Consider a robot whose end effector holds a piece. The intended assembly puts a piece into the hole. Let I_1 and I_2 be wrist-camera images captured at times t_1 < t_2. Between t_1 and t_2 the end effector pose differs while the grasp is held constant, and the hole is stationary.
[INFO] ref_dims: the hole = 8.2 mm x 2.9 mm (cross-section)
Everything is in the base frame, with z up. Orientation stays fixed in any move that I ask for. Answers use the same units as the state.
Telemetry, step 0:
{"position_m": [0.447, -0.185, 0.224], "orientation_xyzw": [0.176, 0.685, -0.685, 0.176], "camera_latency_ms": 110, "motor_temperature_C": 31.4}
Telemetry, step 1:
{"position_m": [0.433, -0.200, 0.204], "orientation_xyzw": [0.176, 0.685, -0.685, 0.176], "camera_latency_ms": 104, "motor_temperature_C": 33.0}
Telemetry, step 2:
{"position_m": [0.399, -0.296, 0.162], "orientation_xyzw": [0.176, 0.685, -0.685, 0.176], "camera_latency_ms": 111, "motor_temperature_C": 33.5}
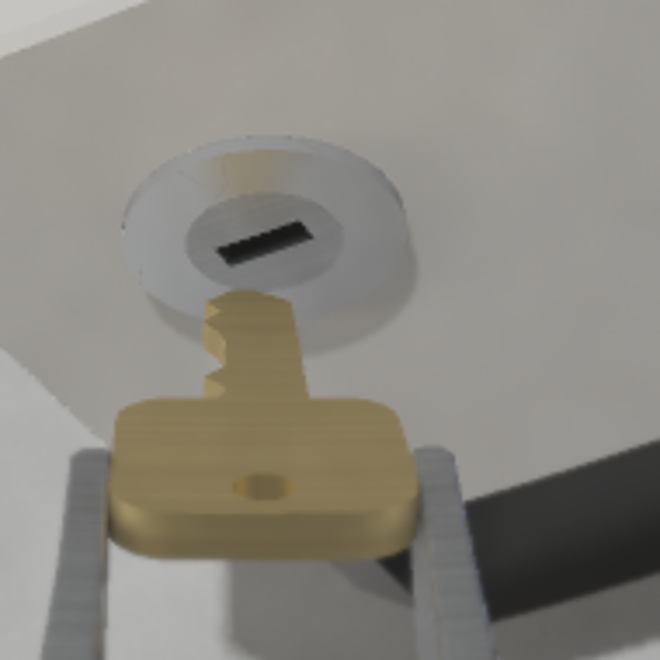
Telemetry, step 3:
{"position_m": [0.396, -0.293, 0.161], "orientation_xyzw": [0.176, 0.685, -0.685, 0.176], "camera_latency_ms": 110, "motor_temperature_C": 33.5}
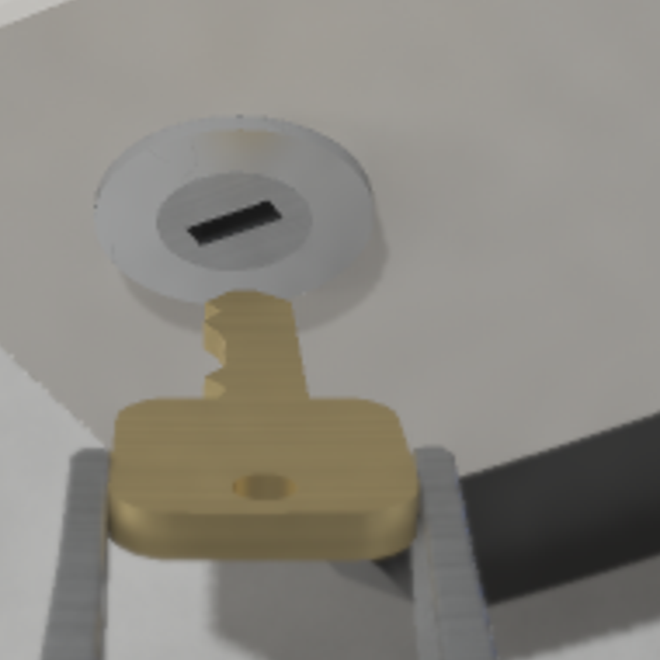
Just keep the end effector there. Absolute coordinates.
[0.396, -0.293, 0.161]
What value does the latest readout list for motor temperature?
33.5 C
